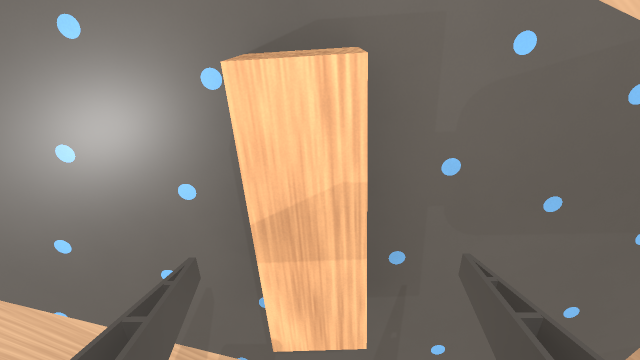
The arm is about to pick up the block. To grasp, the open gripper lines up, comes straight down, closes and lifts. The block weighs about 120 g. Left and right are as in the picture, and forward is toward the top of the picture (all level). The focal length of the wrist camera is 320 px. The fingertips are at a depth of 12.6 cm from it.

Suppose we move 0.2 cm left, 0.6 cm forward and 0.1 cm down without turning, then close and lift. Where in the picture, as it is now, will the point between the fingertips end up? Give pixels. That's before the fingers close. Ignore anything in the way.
(322, 252)

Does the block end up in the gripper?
No

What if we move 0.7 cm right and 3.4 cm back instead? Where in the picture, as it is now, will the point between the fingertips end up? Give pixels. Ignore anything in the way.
(342, 327)

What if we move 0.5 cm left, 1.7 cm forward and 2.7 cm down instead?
(317, 195)

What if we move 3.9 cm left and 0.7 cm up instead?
(223, 278)

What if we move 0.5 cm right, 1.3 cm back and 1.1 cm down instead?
(338, 272)

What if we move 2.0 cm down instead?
(327, 235)

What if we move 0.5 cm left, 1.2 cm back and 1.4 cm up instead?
(315, 316)

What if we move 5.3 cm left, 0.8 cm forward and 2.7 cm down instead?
(212, 212)
